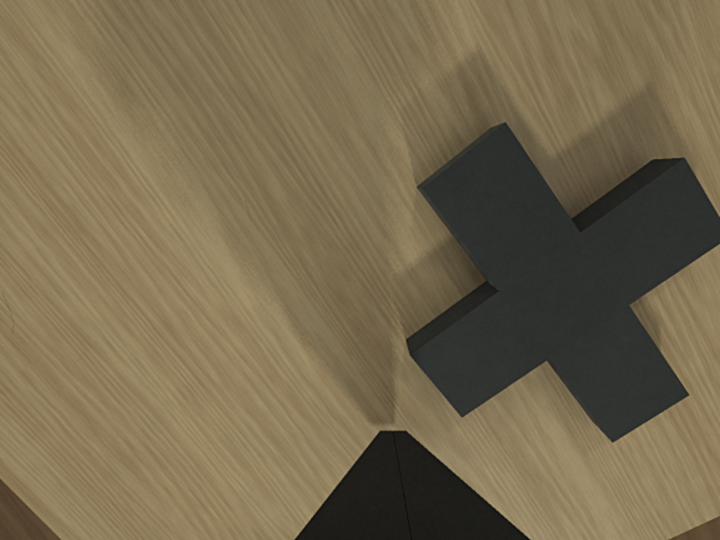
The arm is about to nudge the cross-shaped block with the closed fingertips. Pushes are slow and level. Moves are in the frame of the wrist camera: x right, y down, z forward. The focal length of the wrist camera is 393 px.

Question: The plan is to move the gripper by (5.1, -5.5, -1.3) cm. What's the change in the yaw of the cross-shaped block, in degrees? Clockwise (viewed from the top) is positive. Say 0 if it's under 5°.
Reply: 0

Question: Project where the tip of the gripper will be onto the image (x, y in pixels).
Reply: (559, 287)
